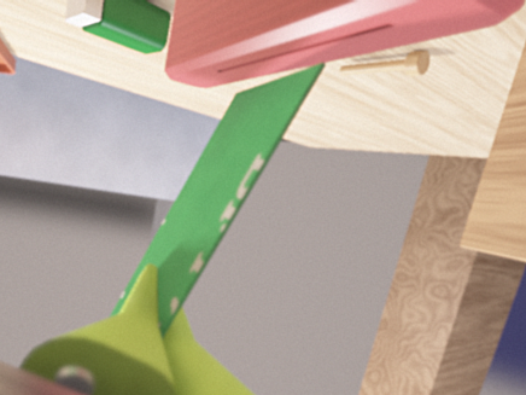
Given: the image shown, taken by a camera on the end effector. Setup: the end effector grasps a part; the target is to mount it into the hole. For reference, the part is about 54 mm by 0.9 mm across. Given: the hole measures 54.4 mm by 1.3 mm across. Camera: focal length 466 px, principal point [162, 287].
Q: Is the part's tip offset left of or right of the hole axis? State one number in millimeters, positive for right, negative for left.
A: -1.4
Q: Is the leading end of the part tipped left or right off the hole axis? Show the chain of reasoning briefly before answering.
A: Leading end at [270, 81]
50 mm back along its center line: [162, 268]
If it were straight, that would be at [225, 291]
The difference has a component of 65.6 px left
At about 3.98 px/mm, that's 65.6 / 3.98 = 16.5 mm
Its tail end leans asin(16.5 / 50) = 19° that way, so its leading end points right
Answer: right
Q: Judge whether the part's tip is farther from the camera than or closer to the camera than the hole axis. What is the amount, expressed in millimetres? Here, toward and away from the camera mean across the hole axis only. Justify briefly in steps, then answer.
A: Leading end at [270, 81], hole at [283, 54]
Gap along the axis ≈ 3.2 mm
Pushed straight in, it lands at [273, 66]
Its miss has a component of 13.7 px farther from the camera
Scale that way ≈ 1.32 px/mm
Offset = 13.7 / 1.32 = 10.4 mm
Answer: 10.4 mm farther
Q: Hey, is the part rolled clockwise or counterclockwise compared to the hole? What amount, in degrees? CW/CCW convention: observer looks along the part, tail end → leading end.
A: 14 deg counterclockwise
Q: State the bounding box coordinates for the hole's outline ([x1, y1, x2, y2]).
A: [218, 24, 389, 71]
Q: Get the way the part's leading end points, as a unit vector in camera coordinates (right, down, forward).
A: [0.49, -0.85, -0.20]
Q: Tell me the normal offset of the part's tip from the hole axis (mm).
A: 10.4
